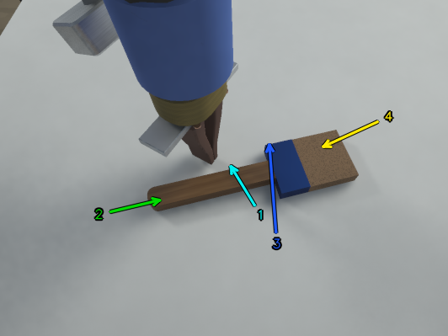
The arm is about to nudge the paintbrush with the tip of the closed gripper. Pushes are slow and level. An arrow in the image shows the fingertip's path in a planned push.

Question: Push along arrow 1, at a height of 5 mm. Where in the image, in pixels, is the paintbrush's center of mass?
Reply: [272, 171]

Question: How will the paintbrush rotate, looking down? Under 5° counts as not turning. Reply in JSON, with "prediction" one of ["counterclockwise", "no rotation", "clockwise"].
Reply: {"prediction": "clockwise"}
